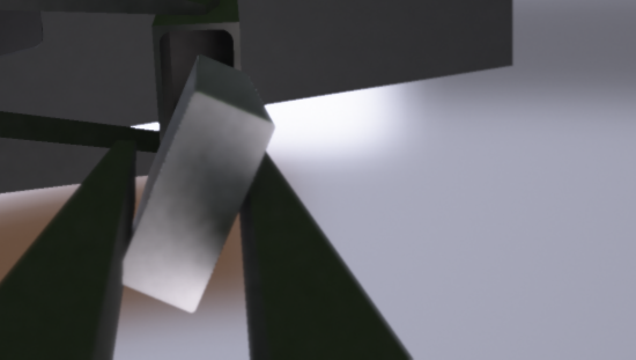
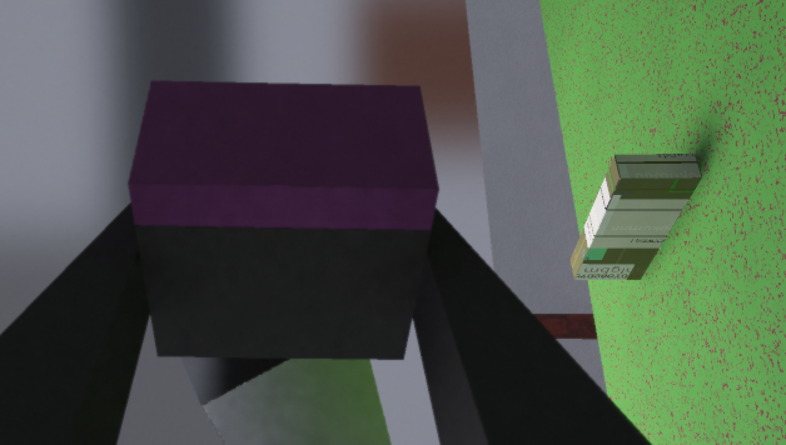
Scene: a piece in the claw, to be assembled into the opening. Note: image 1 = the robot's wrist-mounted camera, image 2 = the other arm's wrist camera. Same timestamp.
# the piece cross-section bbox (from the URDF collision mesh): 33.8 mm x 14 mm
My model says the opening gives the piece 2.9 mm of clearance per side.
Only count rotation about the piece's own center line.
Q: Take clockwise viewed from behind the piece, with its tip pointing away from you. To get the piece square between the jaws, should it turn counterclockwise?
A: yes
